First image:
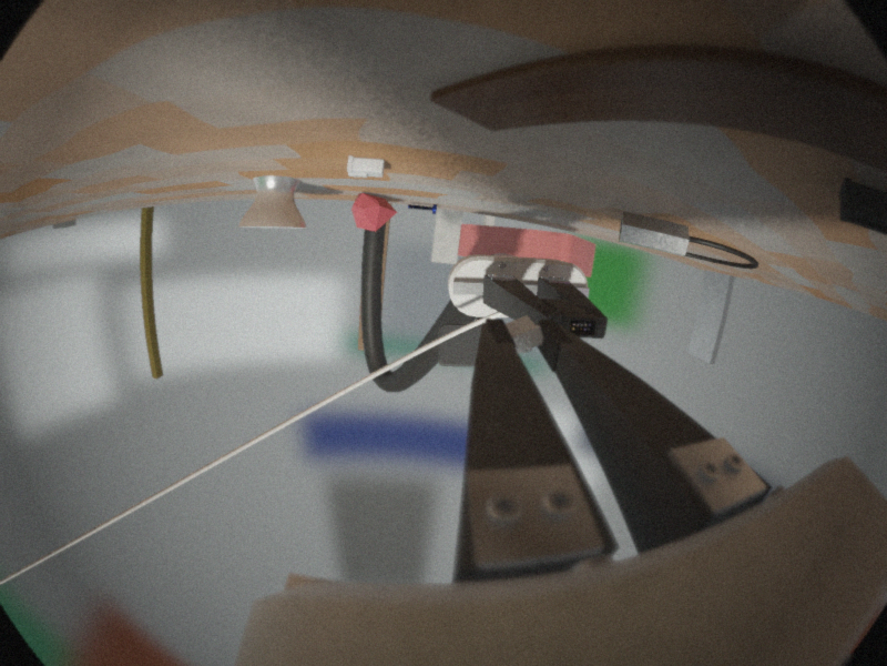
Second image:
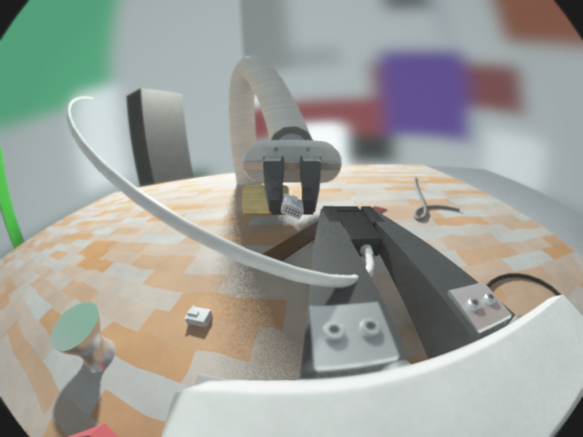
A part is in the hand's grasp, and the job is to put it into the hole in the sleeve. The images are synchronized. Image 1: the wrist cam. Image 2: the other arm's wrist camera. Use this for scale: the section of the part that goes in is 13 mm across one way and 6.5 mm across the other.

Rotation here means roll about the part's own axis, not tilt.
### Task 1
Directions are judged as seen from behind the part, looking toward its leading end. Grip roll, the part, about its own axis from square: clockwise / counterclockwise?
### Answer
Counterclockwise

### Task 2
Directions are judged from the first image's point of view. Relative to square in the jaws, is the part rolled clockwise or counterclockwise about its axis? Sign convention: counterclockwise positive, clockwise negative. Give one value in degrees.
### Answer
+23

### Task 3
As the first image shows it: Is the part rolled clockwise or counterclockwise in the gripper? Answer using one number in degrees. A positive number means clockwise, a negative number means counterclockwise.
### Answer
-23

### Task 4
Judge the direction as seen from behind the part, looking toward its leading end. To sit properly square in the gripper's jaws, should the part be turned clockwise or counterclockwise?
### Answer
Clockwise

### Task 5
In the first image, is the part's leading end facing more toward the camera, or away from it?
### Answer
Away
